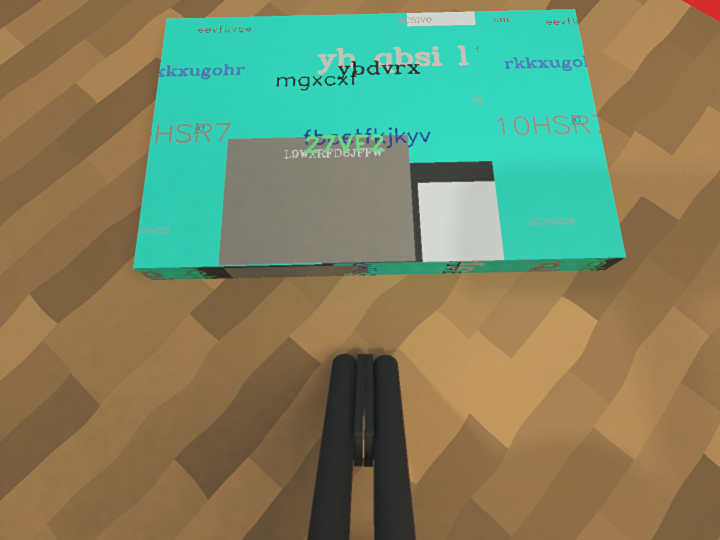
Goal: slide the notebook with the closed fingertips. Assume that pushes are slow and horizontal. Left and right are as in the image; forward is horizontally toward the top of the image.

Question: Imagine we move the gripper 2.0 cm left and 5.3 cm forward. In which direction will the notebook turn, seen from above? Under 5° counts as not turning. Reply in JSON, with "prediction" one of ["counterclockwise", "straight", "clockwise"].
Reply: {"prediction": "clockwise"}
